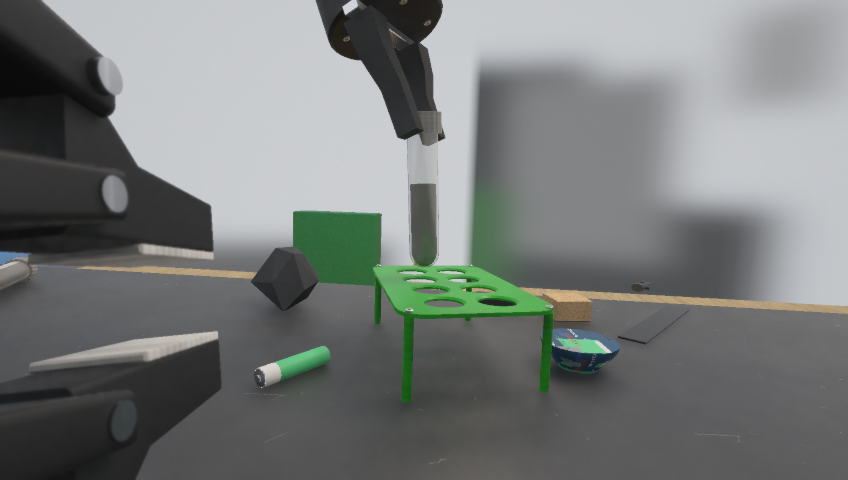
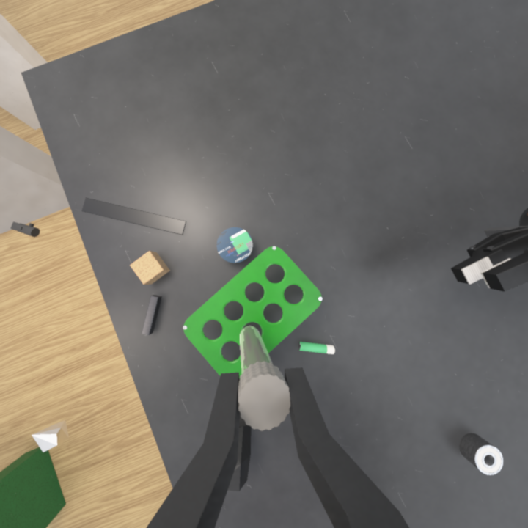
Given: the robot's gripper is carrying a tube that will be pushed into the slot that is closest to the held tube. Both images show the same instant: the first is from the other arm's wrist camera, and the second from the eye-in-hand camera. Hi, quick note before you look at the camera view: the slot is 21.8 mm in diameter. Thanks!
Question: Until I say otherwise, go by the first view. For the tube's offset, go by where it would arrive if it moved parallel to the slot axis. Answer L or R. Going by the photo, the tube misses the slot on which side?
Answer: R
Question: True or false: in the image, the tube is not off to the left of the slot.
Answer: True
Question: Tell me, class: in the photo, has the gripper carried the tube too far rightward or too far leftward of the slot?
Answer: It has carried it too far rightward.
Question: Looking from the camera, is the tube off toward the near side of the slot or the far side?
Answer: Far side
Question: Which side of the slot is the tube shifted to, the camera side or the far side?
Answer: The far side, 2 mm.
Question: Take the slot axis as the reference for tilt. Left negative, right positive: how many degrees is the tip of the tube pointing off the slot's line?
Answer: 3°
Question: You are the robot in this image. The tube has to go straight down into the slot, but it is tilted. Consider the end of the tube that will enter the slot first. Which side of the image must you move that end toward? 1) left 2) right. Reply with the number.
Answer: 1
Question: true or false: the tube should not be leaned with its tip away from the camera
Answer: true
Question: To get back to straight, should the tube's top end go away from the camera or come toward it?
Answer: Away
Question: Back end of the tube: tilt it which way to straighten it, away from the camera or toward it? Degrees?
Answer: Away from the camera, 6°
